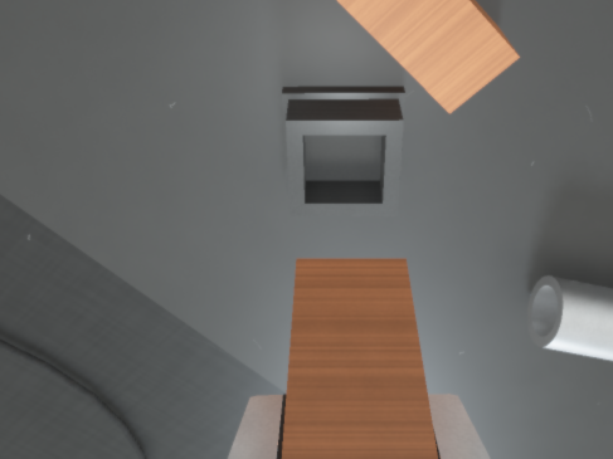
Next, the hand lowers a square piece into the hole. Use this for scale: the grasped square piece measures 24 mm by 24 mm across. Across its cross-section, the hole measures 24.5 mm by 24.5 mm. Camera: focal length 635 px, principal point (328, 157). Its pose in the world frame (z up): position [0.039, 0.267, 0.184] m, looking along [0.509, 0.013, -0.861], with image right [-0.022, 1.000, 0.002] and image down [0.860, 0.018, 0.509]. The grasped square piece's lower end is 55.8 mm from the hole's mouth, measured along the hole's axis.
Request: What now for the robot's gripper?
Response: It's lined up and straight, so slide it straight in.
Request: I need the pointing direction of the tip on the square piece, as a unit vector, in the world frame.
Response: [0.00, 0.01, -1.00]
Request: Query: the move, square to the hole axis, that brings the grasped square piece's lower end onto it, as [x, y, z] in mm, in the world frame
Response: [0.0, -0.1, 0.0]
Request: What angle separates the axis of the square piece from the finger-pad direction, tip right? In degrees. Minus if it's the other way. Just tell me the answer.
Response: 1
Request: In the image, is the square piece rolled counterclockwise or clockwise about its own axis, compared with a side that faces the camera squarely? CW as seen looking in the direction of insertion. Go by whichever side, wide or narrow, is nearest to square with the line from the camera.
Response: clockwise
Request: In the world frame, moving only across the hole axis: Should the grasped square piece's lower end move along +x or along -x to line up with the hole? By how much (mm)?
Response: 0.0 mm
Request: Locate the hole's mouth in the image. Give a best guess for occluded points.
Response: (344, 170)
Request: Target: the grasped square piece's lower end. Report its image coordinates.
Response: (350, 299)
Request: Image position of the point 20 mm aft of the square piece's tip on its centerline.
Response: (353, 368)
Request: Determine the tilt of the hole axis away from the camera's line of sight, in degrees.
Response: 32
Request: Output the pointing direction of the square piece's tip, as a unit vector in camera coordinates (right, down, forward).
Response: [0.00, -0.51, 0.86]
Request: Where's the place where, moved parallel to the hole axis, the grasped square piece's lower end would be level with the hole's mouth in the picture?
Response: (344, 170)
